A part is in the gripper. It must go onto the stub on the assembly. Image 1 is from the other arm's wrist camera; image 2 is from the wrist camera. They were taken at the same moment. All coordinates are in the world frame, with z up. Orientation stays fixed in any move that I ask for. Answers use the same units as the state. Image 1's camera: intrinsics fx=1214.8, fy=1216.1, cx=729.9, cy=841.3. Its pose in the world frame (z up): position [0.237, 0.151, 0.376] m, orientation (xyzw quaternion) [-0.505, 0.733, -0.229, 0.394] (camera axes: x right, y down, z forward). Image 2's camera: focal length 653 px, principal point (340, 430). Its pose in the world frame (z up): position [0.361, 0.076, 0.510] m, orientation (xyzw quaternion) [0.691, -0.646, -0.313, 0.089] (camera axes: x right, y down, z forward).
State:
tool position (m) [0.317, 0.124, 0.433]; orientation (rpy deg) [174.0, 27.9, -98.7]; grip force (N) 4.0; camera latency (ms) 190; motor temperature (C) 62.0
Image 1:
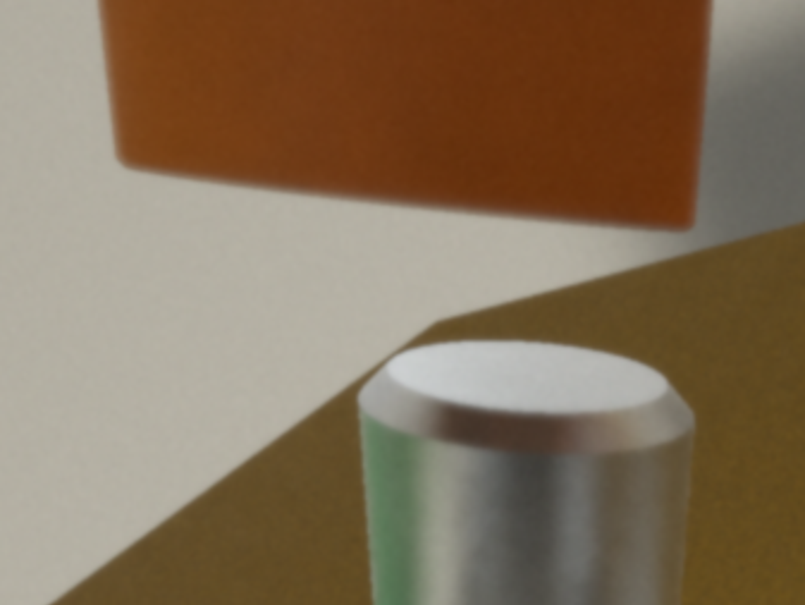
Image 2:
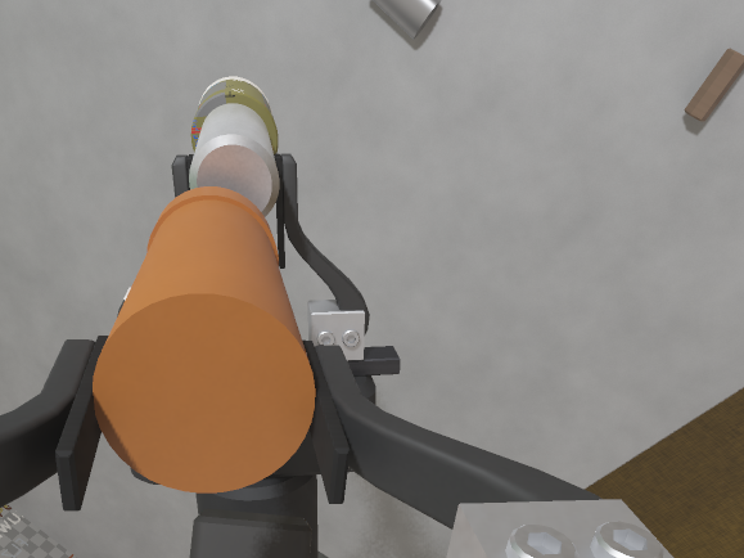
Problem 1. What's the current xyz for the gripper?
[0.317, 0.124, 0.433]
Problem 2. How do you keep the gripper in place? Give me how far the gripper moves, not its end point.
[0.000, 0.000, 0.000]
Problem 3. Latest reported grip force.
4.0 N
